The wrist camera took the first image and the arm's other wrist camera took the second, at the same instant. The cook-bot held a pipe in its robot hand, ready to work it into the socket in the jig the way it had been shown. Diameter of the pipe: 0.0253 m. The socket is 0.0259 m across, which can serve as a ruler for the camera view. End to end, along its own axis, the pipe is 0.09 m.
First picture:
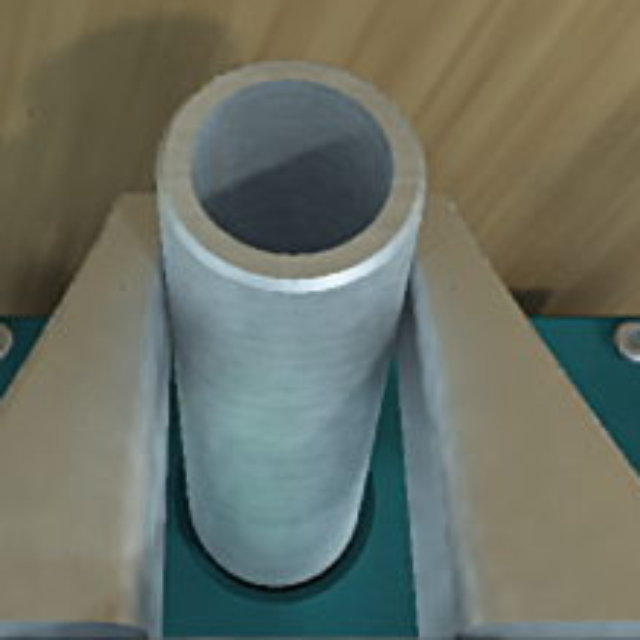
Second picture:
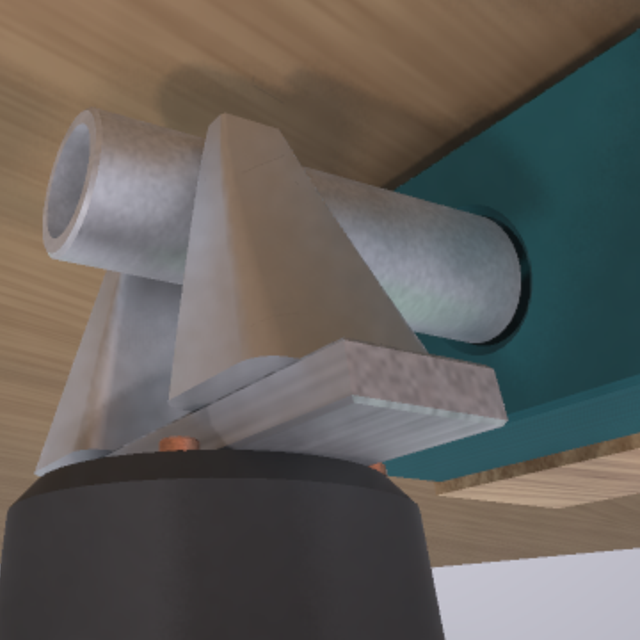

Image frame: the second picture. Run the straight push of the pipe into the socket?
Yes. It's lined up and straight, so guide it straight in.
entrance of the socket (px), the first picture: (274, 492)
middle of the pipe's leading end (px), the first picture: (273, 492)
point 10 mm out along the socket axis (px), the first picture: (276, 468)
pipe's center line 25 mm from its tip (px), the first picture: (277, 427)
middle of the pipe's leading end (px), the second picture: (470, 276)
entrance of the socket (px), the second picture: (471, 276)
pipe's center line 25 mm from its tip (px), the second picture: (374, 253)
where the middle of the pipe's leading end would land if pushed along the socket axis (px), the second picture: (471, 277)
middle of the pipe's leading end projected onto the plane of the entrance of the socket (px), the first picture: (273, 492)
